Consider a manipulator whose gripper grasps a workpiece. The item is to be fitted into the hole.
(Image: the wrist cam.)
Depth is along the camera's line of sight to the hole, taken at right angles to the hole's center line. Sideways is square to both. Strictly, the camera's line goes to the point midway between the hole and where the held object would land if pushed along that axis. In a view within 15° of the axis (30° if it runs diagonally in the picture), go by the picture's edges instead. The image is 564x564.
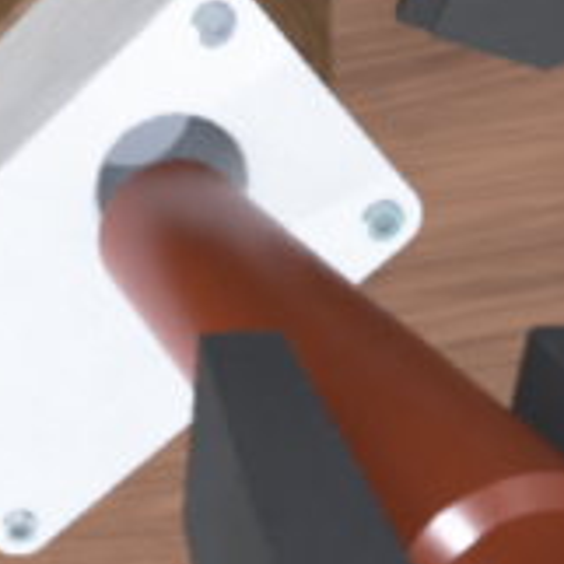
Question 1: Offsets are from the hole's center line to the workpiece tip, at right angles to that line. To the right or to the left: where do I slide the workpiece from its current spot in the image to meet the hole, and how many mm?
To the right, 3.1 mm
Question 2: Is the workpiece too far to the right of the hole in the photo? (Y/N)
N
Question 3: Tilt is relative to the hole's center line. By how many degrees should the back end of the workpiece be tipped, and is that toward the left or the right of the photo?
8°, toward the left.
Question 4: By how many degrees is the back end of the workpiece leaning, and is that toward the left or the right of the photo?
8°, toward the right.
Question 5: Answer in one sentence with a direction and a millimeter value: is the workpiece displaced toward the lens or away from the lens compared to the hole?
It is displaced 3.5 mm away from the lens.
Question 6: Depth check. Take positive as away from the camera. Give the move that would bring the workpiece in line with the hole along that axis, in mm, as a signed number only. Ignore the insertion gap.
-3.5
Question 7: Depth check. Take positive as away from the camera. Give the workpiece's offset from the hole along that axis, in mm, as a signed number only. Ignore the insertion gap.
+3.5
